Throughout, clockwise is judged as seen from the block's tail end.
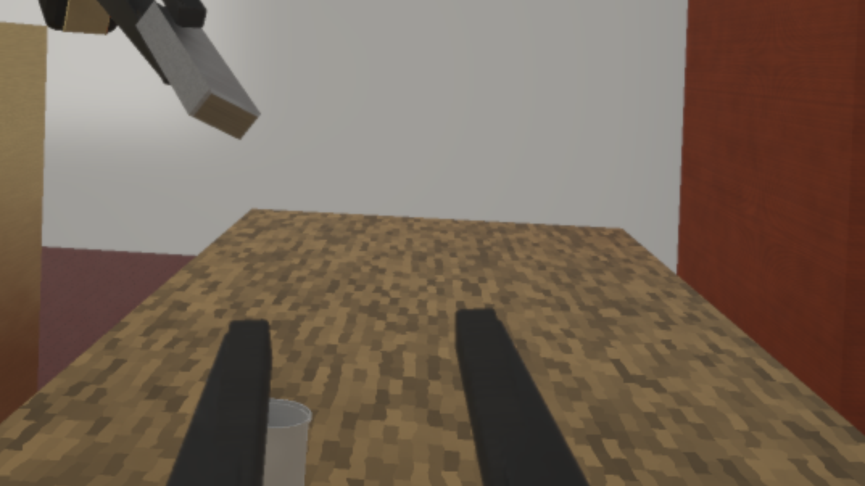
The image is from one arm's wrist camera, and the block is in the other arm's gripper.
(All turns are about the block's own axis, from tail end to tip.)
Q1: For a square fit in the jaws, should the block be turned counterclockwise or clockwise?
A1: Clockwise
